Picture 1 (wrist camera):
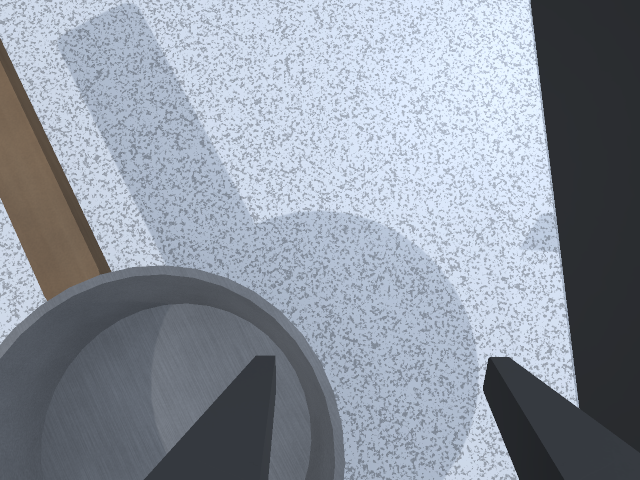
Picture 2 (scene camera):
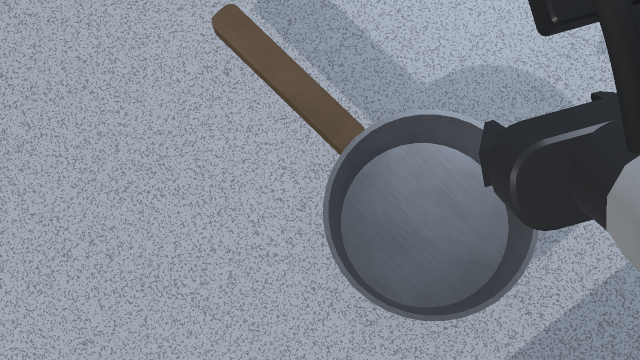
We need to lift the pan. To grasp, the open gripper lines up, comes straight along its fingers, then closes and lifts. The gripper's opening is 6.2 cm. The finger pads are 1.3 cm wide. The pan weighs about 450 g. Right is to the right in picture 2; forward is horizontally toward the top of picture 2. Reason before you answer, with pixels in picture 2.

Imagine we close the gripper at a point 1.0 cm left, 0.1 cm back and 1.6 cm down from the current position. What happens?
Open fingertips: [473, 137] and [568, 112]
Their height above the table: 6.3 cm
Way in: clear.
Between the pads: nothing. They close 2.0 cm short of it.
Answer: The fingers miss it, and close on air.
